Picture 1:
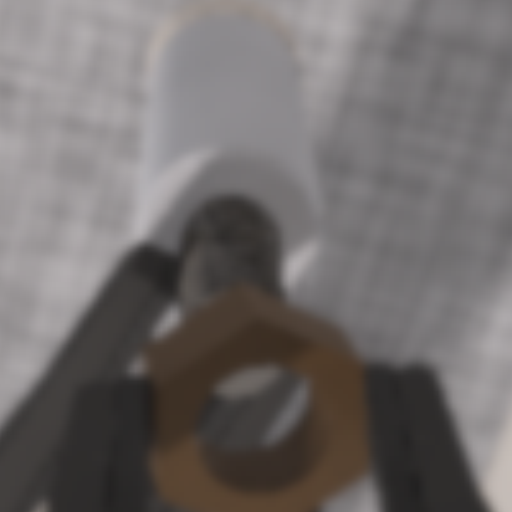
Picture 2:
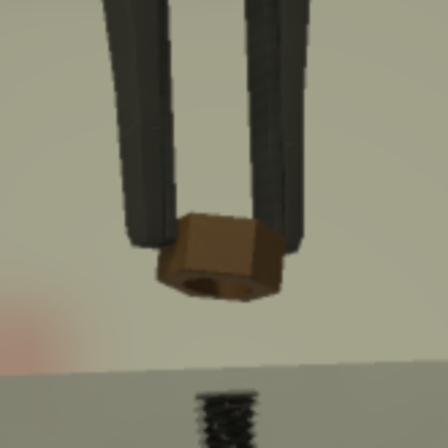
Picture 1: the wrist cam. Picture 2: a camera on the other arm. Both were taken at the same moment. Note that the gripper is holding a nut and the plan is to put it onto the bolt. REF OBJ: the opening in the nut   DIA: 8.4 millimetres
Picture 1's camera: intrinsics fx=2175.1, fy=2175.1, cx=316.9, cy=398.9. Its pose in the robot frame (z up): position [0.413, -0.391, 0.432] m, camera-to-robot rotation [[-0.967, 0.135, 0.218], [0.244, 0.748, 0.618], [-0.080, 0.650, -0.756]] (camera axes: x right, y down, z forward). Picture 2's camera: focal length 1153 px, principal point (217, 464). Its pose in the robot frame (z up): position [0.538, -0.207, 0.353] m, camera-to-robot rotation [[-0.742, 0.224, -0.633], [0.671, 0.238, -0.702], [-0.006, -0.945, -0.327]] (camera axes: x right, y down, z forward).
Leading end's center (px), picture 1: (243, 389)
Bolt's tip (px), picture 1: (234, 346)
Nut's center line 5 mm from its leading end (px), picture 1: (258, 420)
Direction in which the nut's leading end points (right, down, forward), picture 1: [-0.21, -0.38, 0.90]
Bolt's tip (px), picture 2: (226, 392)
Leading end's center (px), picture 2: (217, 287)
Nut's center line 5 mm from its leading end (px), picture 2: (222, 246)
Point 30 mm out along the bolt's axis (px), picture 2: (216, 134)
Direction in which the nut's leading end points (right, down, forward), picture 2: [-0.10, 0.99, -0.08]
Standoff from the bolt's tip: 13 mm
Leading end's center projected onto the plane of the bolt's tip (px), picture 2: (221, 393)
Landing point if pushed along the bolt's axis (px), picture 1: (240, 318)
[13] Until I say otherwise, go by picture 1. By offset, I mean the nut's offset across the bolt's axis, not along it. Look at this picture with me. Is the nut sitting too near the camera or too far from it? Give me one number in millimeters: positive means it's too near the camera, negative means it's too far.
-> +2 mm
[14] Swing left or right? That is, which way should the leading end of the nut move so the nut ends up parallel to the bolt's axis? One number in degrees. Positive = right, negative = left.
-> 9.5
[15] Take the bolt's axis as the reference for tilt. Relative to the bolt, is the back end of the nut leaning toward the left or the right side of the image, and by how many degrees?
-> Toward the right side, 9.5 degrees
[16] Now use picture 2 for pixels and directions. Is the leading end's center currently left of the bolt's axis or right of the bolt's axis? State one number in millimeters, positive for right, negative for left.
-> -1
